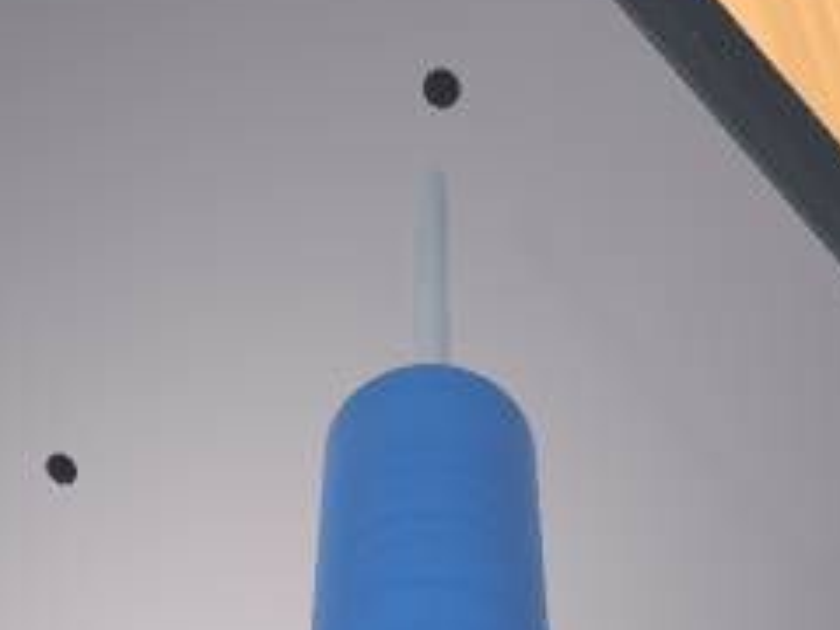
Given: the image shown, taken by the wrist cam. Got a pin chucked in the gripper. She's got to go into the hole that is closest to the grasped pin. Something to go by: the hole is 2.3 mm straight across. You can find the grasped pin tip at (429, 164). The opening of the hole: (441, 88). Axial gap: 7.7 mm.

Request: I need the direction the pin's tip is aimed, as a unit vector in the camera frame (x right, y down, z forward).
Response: [0.00, -0.63, 0.77]
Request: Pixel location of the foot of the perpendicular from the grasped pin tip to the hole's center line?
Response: (405, 124)
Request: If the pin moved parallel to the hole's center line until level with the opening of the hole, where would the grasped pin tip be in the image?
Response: (465, 127)
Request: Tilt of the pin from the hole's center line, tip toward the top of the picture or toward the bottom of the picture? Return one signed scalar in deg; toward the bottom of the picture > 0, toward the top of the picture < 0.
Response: -6
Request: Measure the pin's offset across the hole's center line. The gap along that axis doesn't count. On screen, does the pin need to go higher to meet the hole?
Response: Yes
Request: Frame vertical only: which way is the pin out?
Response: Toward the bottom
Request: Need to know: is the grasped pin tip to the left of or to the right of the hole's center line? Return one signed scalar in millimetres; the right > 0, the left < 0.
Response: +1
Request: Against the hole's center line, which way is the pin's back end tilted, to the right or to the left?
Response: right
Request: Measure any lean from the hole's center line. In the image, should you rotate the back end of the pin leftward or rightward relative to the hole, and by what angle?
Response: Leftward, 16°
